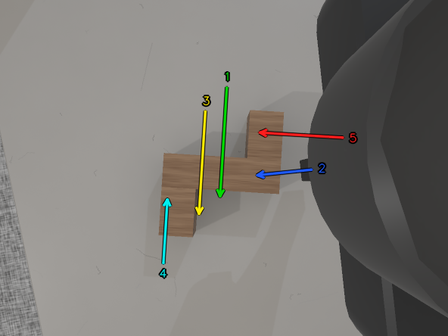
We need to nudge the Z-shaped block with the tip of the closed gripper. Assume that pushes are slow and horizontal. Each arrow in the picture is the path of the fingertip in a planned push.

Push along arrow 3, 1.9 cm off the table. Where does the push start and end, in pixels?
From [205, 111] to [199, 213]

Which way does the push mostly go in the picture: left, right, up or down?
down

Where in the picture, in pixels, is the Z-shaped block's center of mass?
[221, 173]

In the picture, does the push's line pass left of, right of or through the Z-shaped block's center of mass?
Left of it

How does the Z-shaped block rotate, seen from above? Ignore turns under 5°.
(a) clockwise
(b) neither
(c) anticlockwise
c
